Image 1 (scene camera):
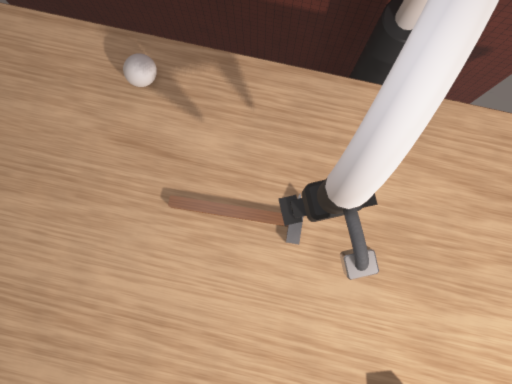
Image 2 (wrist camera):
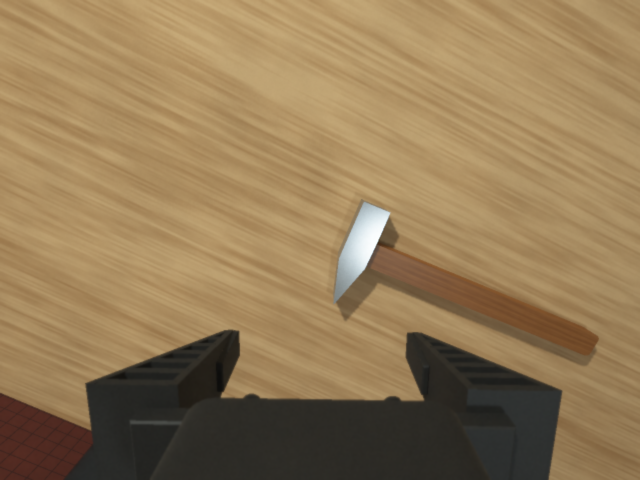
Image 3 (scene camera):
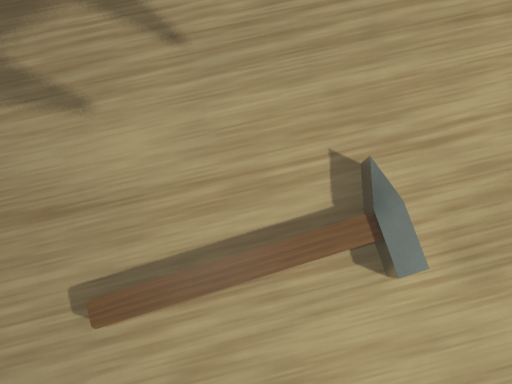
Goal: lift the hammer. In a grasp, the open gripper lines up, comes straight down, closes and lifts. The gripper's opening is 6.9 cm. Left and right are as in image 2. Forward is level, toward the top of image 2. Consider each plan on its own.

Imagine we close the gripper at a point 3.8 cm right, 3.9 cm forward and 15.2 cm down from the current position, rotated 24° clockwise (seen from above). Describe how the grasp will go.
It's held firmly, and lifts cleanly.

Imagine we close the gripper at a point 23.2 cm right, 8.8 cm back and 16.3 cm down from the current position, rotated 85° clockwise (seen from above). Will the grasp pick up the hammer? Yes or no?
No

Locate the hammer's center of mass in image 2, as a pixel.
[375, 252]

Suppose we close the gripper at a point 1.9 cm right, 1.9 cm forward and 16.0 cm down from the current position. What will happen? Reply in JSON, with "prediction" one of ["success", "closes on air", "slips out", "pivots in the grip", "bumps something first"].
{"prediction": "success"}

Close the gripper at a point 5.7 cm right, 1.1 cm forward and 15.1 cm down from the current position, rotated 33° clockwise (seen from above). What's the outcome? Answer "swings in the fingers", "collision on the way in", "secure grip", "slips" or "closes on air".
collision on the way in

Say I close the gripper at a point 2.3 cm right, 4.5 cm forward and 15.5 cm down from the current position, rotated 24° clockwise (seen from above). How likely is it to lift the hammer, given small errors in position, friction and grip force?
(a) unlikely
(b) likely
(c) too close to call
b

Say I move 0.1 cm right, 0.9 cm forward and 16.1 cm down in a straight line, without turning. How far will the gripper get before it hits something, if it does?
About 14.5 cm

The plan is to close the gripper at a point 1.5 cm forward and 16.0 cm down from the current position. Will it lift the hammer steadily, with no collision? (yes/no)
no
